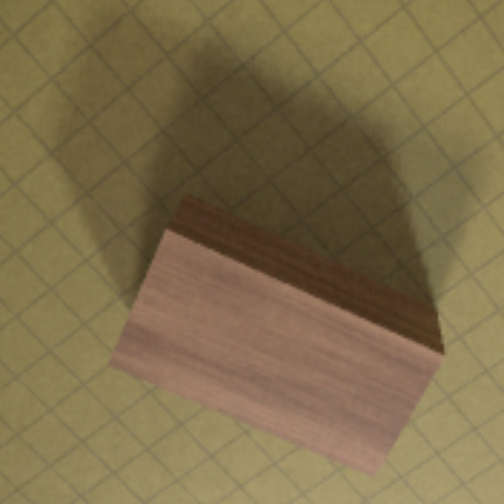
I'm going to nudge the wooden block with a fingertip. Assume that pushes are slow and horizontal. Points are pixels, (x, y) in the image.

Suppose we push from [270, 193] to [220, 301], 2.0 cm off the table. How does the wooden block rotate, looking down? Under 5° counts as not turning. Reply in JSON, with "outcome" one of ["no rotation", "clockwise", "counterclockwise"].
{"outcome": "counterclockwise"}
